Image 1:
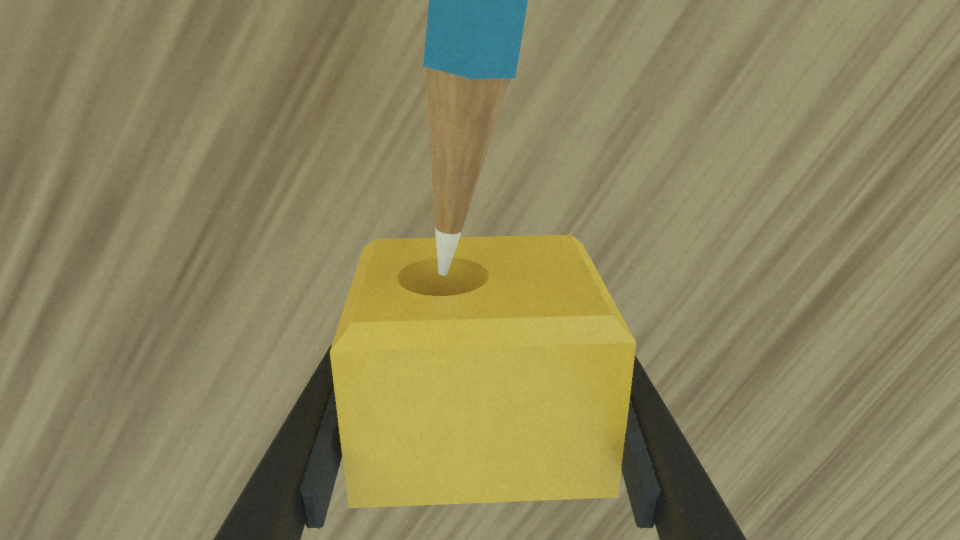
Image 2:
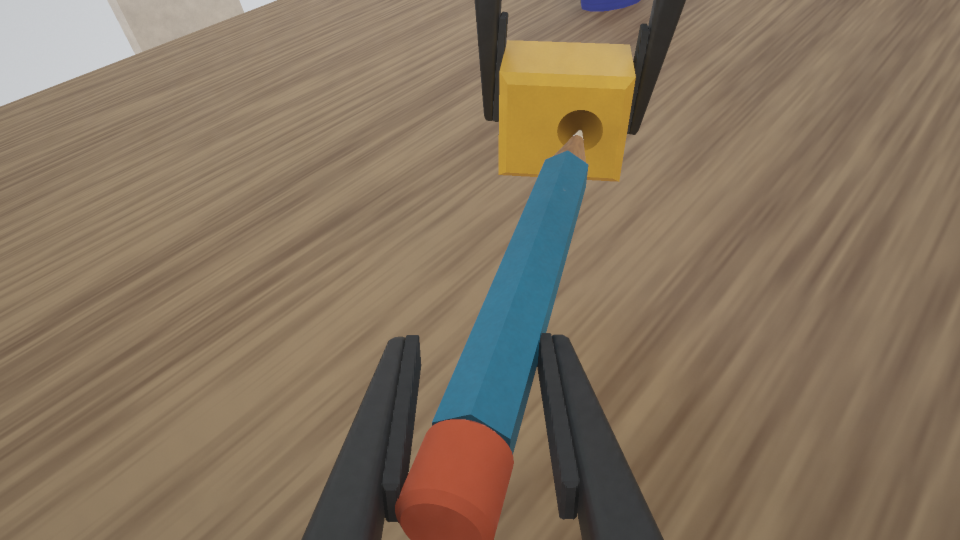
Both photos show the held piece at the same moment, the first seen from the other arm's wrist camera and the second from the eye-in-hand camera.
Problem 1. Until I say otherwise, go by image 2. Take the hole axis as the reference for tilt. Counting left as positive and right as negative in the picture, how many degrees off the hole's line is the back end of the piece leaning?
7°

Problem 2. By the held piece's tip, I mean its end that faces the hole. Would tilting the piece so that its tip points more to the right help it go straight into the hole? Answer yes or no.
no

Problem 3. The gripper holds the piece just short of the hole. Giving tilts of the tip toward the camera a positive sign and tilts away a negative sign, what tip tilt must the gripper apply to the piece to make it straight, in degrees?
+7°
